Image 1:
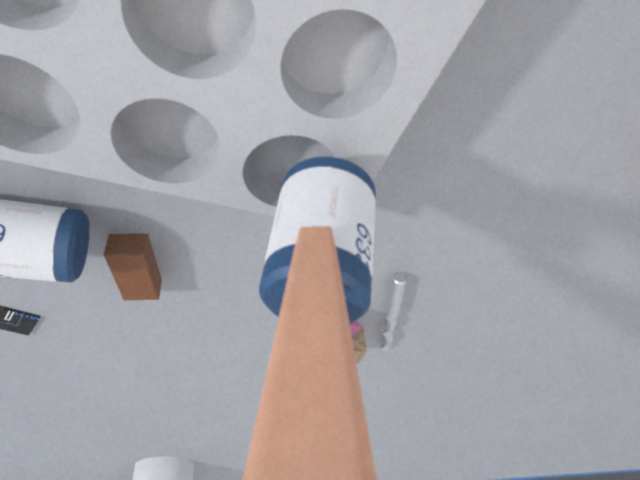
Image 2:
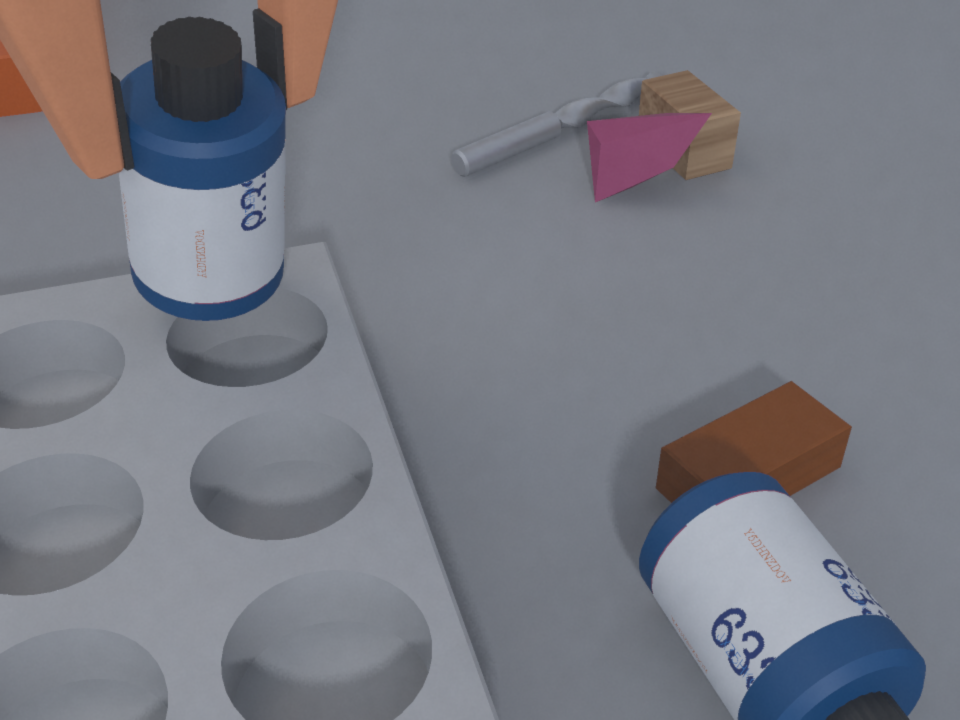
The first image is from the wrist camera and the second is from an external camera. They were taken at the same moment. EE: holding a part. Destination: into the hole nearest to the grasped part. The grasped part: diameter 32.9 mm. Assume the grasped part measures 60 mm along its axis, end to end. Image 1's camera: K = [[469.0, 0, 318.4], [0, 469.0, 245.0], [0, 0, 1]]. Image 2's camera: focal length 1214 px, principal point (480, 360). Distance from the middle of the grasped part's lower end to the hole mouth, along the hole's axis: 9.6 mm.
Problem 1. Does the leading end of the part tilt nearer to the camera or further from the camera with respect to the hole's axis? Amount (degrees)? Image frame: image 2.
Further, 10 degrees

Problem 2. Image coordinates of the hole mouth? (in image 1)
(291, 174)

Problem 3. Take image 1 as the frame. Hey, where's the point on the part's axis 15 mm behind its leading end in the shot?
(325, 220)

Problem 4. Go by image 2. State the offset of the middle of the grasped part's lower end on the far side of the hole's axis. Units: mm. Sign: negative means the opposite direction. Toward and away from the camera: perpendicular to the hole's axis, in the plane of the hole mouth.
11.7

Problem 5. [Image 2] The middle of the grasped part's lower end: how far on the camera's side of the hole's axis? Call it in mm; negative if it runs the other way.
-11.7

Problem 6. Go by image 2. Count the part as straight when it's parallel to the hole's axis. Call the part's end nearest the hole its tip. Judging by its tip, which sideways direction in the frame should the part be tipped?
Right

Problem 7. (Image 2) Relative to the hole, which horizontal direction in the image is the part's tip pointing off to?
Left

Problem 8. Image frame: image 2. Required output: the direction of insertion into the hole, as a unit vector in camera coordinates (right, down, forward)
[0.00, 0.76, 0.65]

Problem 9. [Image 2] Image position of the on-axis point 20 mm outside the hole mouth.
(236, 260)

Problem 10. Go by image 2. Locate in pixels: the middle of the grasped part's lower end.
(208, 272)

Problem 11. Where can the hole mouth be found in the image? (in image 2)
(247, 334)

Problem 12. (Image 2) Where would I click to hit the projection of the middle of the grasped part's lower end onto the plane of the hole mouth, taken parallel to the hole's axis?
(214, 306)

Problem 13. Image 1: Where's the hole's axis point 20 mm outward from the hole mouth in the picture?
(293, 214)

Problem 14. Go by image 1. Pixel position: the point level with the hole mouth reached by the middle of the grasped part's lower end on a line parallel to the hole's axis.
(326, 170)

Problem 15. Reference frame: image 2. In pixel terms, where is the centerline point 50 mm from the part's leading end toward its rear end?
(198, 86)

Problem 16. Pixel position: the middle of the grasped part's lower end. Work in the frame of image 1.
(329, 188)

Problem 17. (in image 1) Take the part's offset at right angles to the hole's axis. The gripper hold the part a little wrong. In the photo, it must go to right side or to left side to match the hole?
Left side

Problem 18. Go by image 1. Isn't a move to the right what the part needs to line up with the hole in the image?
No
